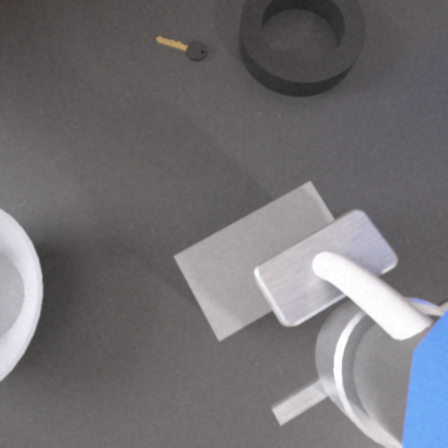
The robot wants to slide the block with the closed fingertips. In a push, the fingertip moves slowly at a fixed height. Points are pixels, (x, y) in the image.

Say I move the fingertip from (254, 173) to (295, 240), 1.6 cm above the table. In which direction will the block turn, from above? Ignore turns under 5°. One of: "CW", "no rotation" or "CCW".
CW
